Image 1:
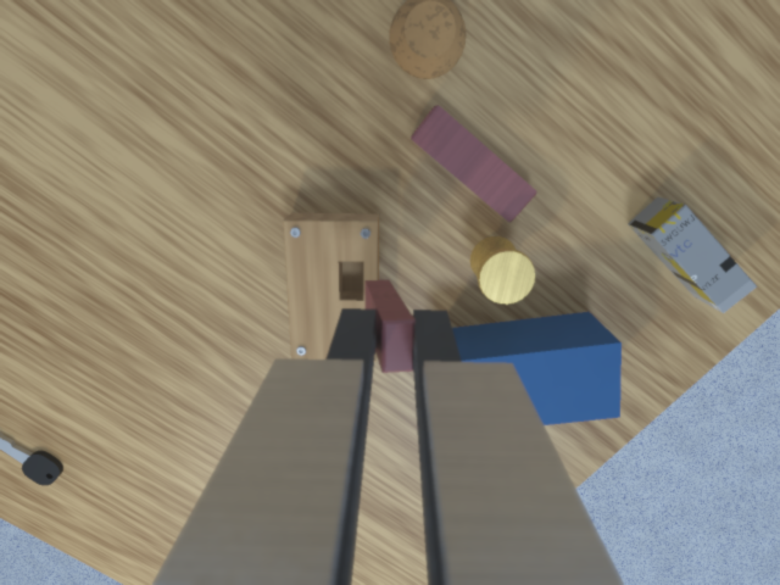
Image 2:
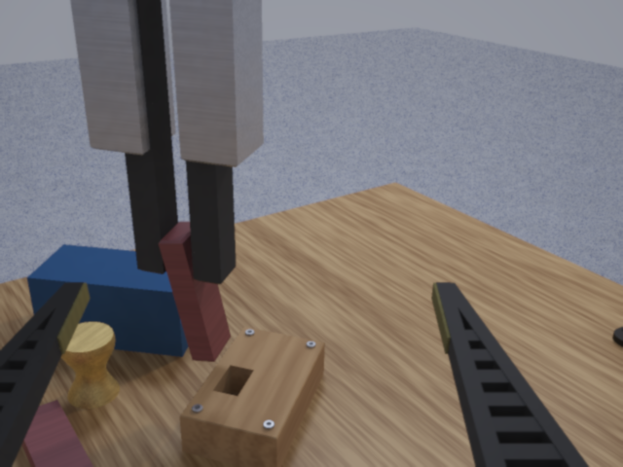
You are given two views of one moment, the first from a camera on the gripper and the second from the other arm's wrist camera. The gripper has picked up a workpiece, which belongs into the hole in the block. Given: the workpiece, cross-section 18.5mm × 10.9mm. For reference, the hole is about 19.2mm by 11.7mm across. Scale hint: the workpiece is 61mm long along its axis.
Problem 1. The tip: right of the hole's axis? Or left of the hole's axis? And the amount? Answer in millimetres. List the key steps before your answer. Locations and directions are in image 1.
Tip at x=376, y=299, hole at x=351, y=281
Gap along the axis ≈ 9.9 mm
Pushed straight in, it lands at x=377, y=292
Its miss has a component of 27.9 px right
Scale that way ≈ 2.14 px/mm
Offset = 27.9 / 2.14 = 13.0 mm
Final answer: 13.0 mm right
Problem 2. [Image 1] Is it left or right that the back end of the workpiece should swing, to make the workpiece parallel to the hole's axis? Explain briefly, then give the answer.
Tip at x=376, y=299
50 mm back along its center line: x=393, y=336
If it were straight, that would be at x=371, y=346
The difference has a component of 20.3 px right
At about 2.82 px/mm, that's 20.3 / 2.82 = 7.2 mm
Its back end leans asin(7.2 / 50) = 8° that way, so its tip points left
Final answer: Left
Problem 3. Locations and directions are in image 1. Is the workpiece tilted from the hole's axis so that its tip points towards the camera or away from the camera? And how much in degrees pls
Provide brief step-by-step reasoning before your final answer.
Tip at x=376, y=299
50 mm back along its center line: x=393, y=336
If it were straight, that would be at x=371, y=346
The difference has a component of 13.3 px towards the camera
At about 2.59 px/mm, that's 13.3 / 2.59 = 5.1 mm
Its back end leans asin(5.1 / 50) = 6° that way, so its tip points away from the camera
Final answer: 6° away
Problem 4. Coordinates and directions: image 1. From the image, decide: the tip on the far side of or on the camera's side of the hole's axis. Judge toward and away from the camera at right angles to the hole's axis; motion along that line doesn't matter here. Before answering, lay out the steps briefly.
Image 1: tip at x=376, y=299, hole at x=351, y=281
Image 2: tip at x=212, y=349, hole at x=233, y=380
Let g be the gap along the axis, d the offset away from image 1's camera, and s the offset to the right in image 1
s ≈ 13.1 mm
In image 1 it looks 4.6 mm out along the axis: 0.31 g + 0.95 d - 0.09 s = 4.6
In image 2 it looks 13.9 mm out along the axis: 0.79 g + 0.5 d + 0.36 s = 13.9
Solving: g = 9.8 mm, d = 2.9 mm
Final answer: Far side
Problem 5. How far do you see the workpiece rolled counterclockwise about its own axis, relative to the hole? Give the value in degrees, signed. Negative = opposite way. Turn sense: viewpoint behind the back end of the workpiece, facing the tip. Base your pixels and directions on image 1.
0
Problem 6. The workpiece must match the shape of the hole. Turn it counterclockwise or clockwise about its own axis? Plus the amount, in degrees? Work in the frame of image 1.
0°
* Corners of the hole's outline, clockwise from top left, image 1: x=338, y=261, x=363, y=261, x=363, y=300, x=339, y=300
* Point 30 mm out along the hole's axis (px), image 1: x=344, y=303
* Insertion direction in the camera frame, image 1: [0.01, -0.32, 0.95]
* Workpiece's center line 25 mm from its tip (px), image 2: x=200, y=303
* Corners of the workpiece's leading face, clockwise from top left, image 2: x=211, y=338, x=228, y=339, x=214, y=362, x=195, y=360
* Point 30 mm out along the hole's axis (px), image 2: x=232, y=323
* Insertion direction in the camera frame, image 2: [-0.02, 0.90, 0.43]
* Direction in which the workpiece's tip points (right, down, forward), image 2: [0.15, 0.88, 0.45]
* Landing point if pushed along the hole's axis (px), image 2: x=213, y=367
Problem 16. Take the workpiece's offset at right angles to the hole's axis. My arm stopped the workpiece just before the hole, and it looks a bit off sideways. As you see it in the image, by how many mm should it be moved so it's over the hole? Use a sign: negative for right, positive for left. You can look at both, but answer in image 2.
-8.9 mm
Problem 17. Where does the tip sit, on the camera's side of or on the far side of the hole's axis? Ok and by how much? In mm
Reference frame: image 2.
10.0 mm to the far side
